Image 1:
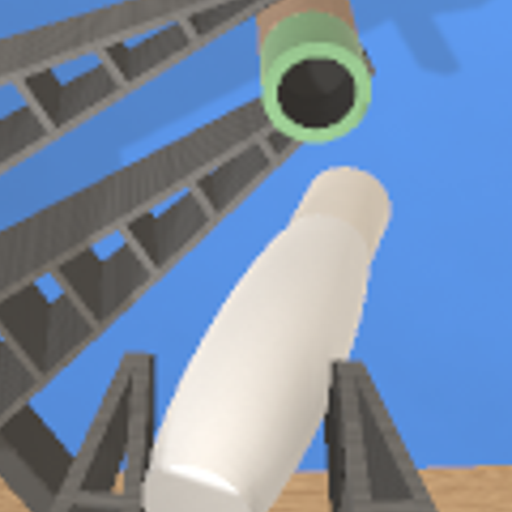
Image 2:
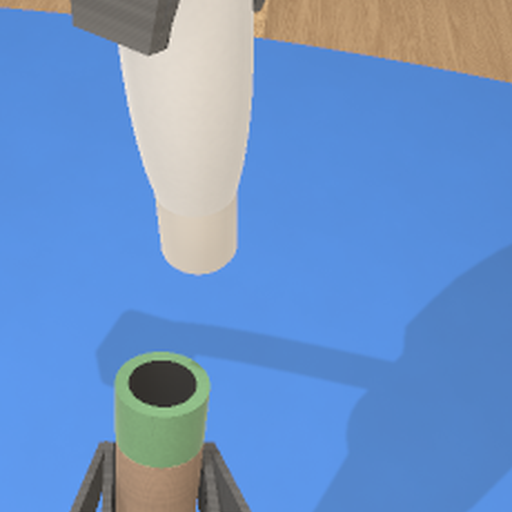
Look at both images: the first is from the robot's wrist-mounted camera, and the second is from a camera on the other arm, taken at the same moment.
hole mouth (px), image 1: (316, 93)
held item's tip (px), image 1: (349, 203)
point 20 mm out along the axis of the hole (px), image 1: (327, 153)
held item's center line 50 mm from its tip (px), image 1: (225, 451)
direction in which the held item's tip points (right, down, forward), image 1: [0.29, -0.31, 0.91]
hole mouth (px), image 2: (162, 382)
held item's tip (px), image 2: (199, 245)
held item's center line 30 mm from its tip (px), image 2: (188, 79)
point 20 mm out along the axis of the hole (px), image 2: (167, 286)
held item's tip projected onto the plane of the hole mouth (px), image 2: (188, 381)
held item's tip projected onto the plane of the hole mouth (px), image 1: (333, 115)

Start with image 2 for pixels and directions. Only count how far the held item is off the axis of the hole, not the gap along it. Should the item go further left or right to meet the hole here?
left

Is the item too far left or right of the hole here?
right

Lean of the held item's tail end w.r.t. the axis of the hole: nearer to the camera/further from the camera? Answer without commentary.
nearer

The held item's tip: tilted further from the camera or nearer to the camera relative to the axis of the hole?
further

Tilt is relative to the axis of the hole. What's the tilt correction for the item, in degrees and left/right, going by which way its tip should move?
5.5° left

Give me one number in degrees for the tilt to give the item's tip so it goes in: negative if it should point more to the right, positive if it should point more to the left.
+5.5°

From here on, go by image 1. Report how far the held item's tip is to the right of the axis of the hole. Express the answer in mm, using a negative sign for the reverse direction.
1.8

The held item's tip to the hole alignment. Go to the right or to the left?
left
